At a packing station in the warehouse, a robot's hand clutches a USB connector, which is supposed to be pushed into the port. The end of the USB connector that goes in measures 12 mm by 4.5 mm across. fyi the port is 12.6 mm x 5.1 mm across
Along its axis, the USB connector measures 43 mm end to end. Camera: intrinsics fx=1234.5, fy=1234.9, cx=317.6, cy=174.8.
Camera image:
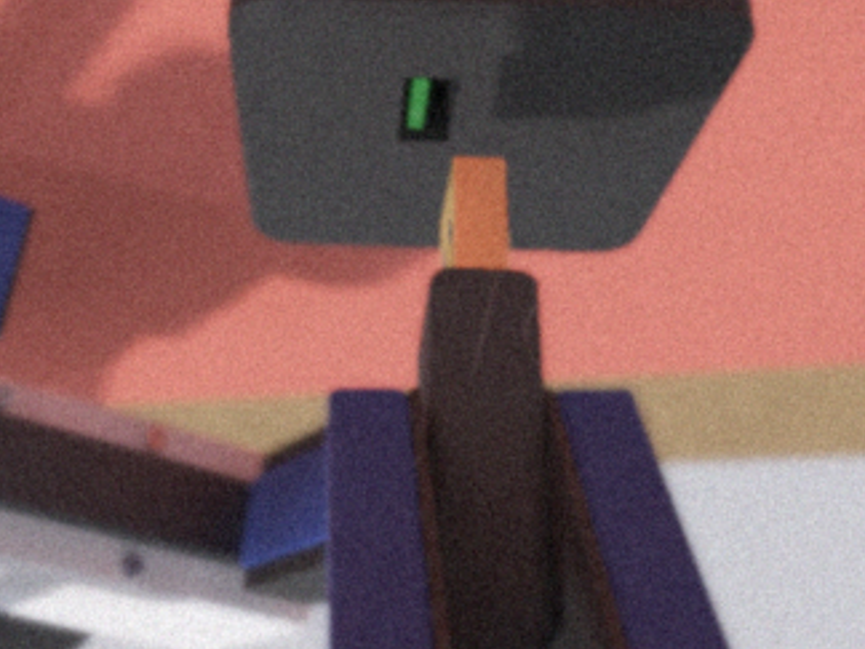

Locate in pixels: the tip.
(471, 192)
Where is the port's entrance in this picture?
(427, 111)
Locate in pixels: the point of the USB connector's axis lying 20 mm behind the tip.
(476, 401)
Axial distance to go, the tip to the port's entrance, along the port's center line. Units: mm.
10 mm
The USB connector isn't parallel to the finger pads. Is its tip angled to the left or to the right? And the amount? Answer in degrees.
2.7° right
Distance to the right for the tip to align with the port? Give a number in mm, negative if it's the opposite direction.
-4
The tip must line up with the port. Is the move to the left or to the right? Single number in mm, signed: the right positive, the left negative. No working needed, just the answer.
-4
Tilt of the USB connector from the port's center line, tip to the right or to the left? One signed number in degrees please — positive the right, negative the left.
0.0
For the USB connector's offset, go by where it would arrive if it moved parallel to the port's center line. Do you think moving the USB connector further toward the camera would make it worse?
Yes
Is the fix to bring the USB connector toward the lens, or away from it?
Away from the lens, 3 mm.
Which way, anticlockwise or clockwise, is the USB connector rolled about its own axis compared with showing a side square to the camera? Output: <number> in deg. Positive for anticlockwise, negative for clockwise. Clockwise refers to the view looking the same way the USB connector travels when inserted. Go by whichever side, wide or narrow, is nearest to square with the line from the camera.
-6.7
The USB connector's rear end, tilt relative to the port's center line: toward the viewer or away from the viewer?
toward
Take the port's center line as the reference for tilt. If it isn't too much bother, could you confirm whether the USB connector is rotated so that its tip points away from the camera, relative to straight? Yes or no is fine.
Yes
